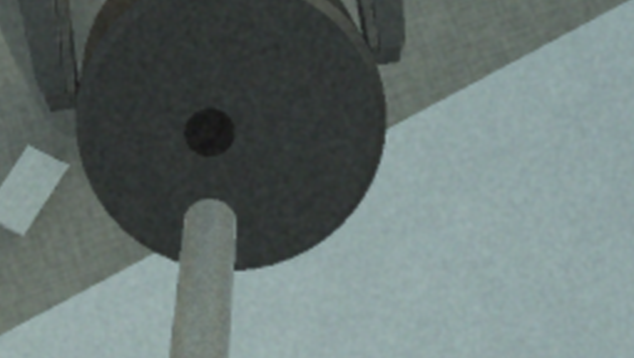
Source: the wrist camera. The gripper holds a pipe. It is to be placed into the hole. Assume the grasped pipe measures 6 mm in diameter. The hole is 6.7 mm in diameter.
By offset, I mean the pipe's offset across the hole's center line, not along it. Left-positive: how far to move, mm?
-1.4 mm

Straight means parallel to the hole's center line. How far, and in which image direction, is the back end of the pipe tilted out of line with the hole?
5.3° to the left

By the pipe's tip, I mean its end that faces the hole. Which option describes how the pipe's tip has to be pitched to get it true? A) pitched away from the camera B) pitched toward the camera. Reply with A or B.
A

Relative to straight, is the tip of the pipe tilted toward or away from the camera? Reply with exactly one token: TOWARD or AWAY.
TOWARD

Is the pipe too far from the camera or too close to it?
Too far from the camera, by 2.3 mm.

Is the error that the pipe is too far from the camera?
Yes
